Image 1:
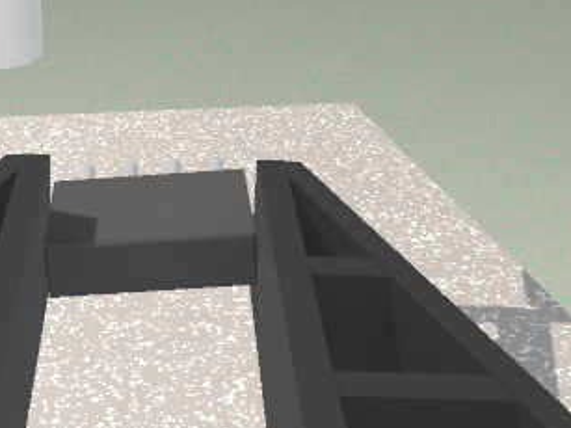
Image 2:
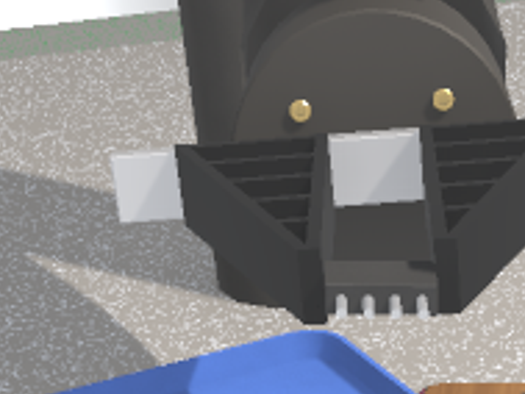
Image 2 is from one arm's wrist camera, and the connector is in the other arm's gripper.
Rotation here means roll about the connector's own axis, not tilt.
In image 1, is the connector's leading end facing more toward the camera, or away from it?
away

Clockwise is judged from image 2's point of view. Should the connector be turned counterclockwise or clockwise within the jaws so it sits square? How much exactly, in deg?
6° counterclockwise

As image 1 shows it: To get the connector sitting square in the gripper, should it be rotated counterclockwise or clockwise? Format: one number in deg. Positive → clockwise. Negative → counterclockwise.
6

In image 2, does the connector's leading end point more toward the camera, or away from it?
toward

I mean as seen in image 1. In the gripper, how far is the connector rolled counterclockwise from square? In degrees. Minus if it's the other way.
6
